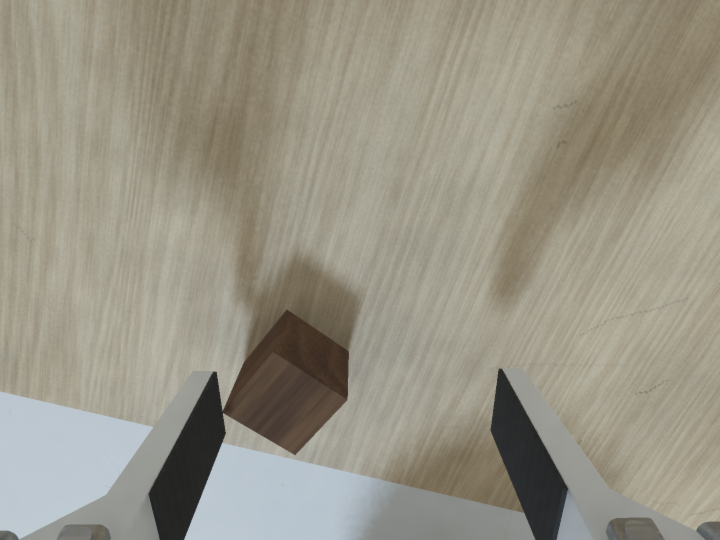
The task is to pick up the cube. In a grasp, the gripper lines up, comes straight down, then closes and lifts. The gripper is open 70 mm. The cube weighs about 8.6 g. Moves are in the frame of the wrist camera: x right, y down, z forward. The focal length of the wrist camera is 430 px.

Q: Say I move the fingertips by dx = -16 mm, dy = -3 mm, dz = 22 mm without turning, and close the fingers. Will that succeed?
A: Yes.

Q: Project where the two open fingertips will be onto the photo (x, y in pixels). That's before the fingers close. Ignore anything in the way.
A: [191, 371] and [419, 369]

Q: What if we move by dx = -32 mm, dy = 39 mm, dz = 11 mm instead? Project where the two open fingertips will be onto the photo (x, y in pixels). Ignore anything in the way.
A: [122, 527] and [370, 524]

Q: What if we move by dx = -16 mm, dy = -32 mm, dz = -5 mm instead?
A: [151, 279] and [437, 276]

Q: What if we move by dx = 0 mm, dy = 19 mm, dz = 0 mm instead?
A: [223, 479] and [495, 475]

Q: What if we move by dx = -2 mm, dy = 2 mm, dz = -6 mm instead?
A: [203, 418] and [491, 415]
